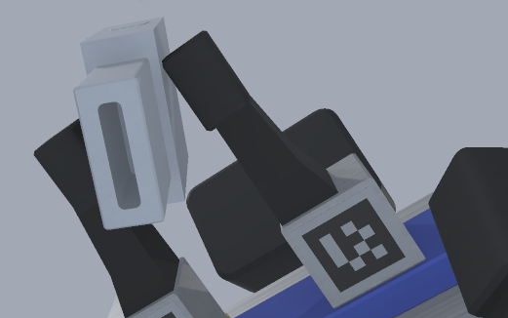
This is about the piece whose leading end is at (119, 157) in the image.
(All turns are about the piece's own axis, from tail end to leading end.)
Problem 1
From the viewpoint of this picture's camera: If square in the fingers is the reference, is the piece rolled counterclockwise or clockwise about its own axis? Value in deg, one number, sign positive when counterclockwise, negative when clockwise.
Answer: -25.0
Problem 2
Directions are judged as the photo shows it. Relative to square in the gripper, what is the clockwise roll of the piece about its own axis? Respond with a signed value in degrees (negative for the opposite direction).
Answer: 25.0
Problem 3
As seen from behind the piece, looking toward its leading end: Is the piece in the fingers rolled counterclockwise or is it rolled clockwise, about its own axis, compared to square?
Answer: counterclockwise
